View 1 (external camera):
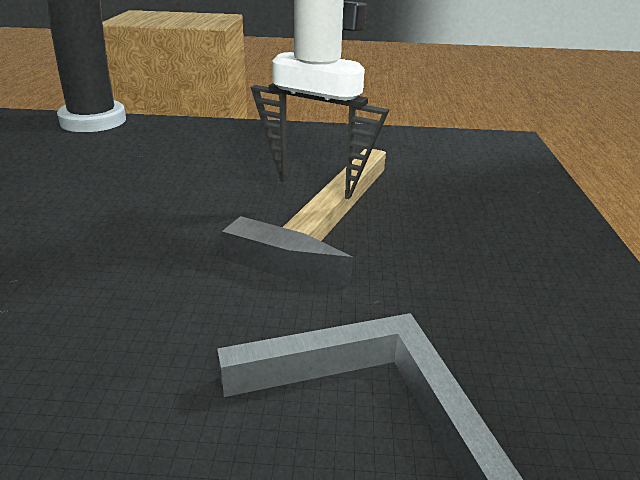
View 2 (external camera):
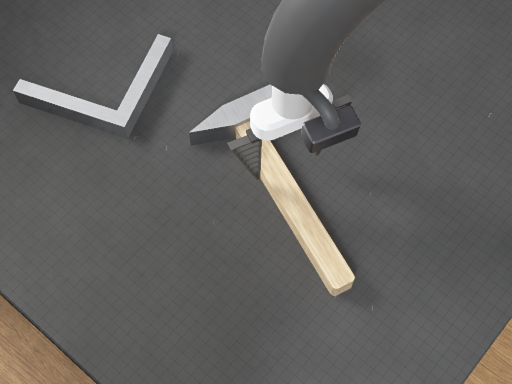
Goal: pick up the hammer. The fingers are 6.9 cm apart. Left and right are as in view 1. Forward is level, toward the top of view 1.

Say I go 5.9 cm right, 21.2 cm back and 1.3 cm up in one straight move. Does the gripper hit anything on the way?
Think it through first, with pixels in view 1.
Path of the gripper's tip: (314, 189) to (403, 321)
Height above the table: 3.2 cm to 4.5 cm
Nothing is in the way.
Answer: No
